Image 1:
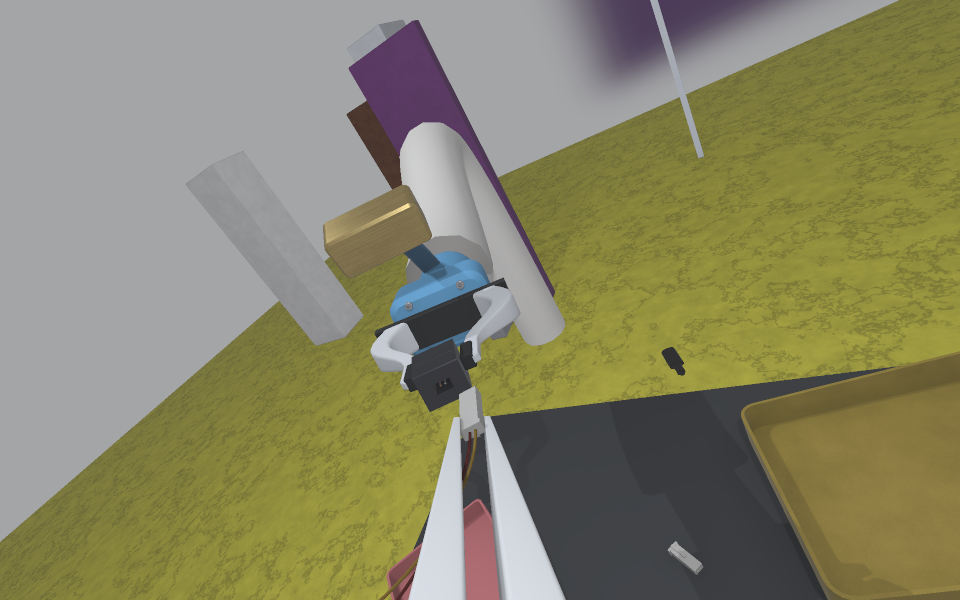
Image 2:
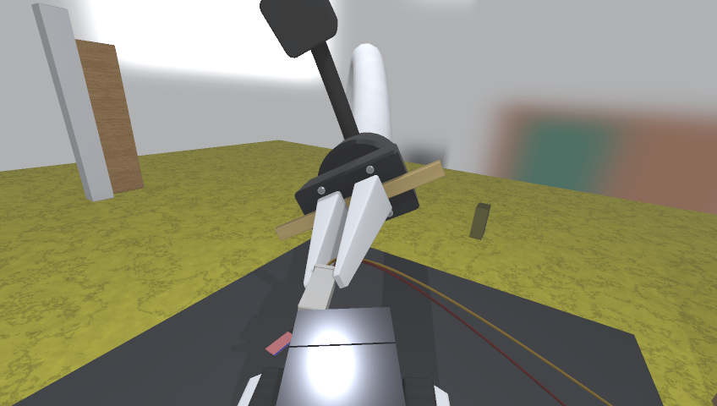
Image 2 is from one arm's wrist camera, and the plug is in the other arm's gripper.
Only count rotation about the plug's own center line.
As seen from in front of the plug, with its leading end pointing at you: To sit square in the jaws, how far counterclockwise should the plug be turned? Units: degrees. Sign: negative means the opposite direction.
31.2
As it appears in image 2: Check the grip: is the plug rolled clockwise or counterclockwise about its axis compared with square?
clockwise
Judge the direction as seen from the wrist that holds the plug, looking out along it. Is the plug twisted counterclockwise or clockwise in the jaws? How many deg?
31.2° counterclockwise
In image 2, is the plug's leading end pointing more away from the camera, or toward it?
toward
